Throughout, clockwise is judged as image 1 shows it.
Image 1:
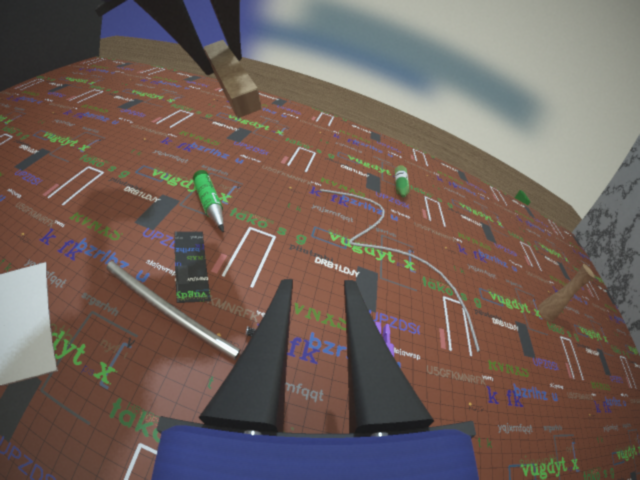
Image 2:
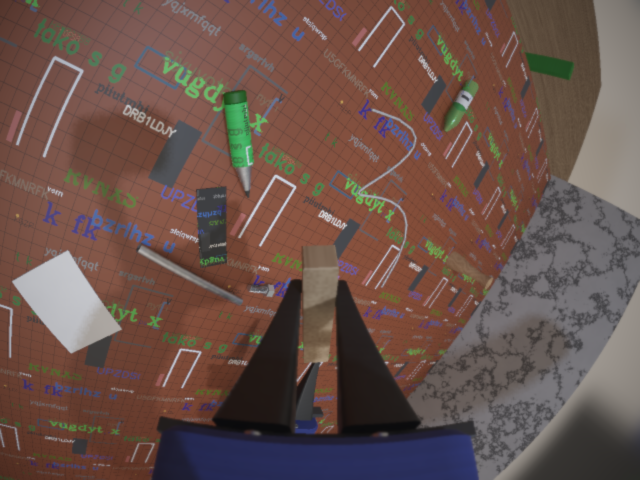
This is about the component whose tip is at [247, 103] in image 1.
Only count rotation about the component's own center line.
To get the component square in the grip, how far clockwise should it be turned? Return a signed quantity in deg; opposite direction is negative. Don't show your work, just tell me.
-5
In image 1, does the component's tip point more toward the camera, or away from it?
Toward
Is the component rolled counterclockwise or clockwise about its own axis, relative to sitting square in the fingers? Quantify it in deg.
Clockwise, 5°
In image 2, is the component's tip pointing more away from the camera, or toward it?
Away
